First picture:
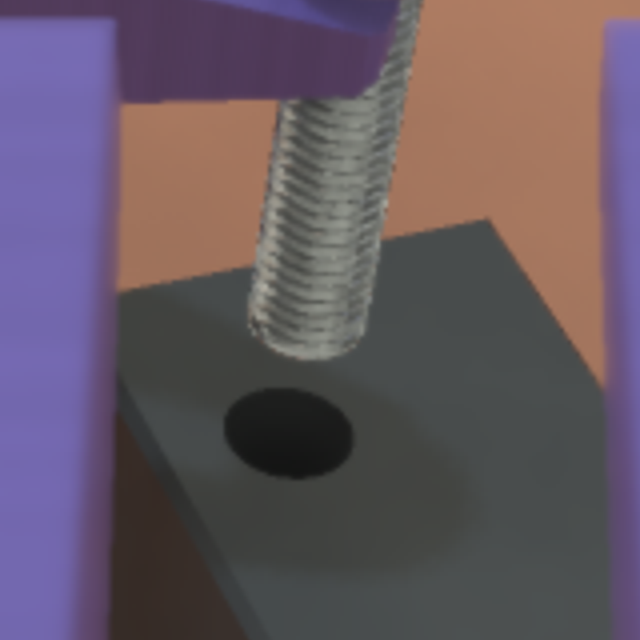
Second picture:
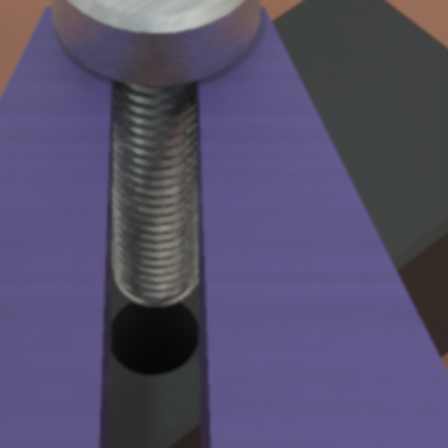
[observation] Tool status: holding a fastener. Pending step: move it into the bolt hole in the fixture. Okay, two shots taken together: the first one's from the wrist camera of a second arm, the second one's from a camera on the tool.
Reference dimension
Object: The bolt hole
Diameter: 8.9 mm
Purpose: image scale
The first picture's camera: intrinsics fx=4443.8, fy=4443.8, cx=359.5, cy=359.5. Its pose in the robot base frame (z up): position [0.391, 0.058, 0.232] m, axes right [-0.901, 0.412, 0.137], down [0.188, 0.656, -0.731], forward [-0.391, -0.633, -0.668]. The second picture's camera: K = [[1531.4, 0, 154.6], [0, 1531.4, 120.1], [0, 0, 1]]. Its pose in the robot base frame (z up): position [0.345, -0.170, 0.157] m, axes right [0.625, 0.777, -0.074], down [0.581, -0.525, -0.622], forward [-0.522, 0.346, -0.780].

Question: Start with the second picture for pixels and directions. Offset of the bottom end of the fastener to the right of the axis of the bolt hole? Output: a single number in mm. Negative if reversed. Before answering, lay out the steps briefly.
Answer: Tip at [156, 272], bolt hole at [153, 335]
Gap along the axis ≈ 11.1 mm
Pushed straight in, it lands at [164, 334]
Its miss has a component of 10.6 px to the right
Scale that way ≈ 10.35 px/mm
Offset = 10.6 / 10.35 = 1.0 mm
Answer: 1.0
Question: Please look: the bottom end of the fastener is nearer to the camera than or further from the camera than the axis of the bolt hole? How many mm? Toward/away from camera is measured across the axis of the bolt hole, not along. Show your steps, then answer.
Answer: The second picture: tip at [156, 272], bolt hole at [153, 335]
The first picture: tip at [306, 320], bolt hole at [288, 432]
Let g be the gap along the axis, d the offset away from the second picture's camera, and s the offset to the right in the second picture
s ≈ 1.0 mm
In the second picture it looks 5.6 mm out along the axis: 0.51 g + 0.86 d - 0.01 s = 5.6
In the first picture it looks 7.4 mm out along the axis: 0.73 g - 0.02 d - 0.68 s = 7.4
Solving: g = 11.1 mm, d = 0.0 mm
Answer: 0.0 mm
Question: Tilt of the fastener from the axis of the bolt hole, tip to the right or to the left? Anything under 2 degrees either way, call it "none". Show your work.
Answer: Tip at [156, 272]
30 mm back along its center line: [156, 54]
If it were straight, that would be at [127, 56]
The difference has a component of 29.0 px to the right
At about 13.22 px/mm, that's 29.0 / 13.22 = 2.2 mm
Its top leans asin(2.2 / 30) = 4° that way, so its tip points to the left
Answer: left
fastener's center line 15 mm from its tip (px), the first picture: [332, 155]
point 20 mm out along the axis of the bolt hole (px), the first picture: [328, 207]
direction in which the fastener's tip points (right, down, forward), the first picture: [-0.12, 0.68, 0.72]
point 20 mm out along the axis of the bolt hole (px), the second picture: [136, 216]
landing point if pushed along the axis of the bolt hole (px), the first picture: [284, 442]
